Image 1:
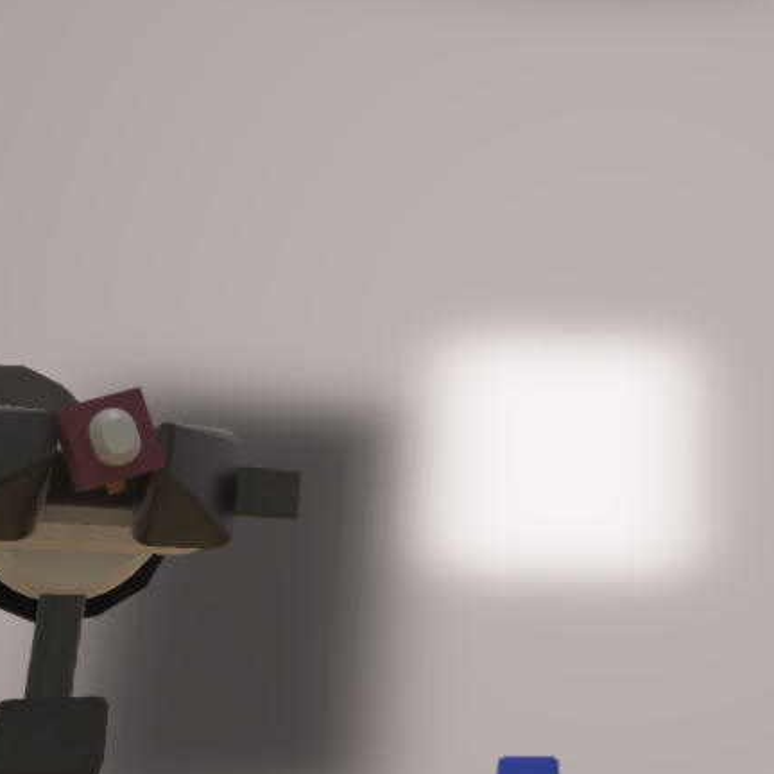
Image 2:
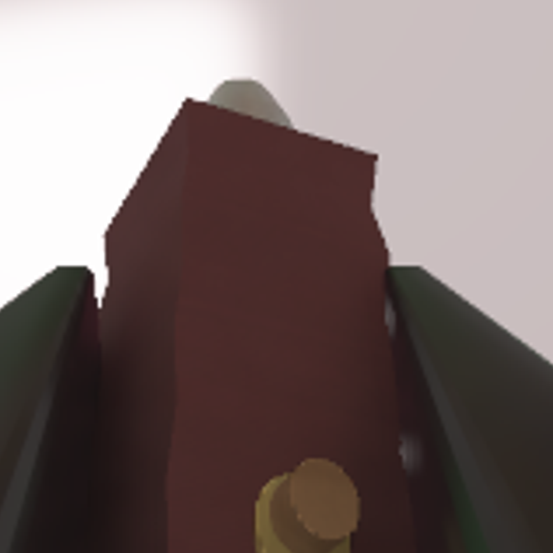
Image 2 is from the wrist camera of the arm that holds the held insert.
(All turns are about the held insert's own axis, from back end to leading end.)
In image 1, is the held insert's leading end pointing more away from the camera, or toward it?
toward
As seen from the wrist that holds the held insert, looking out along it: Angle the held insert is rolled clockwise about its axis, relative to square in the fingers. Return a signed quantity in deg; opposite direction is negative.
24
